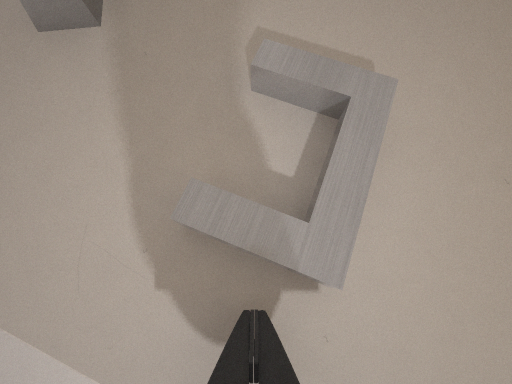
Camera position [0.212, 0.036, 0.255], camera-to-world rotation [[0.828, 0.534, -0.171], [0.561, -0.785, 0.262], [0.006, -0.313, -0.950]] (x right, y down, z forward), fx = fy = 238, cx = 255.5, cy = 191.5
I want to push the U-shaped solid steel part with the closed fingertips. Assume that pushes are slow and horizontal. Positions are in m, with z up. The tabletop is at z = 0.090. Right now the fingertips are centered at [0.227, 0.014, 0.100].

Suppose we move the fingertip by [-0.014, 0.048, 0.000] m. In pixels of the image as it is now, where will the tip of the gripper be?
[278, 237]

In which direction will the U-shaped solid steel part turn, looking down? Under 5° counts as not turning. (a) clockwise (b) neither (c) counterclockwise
b
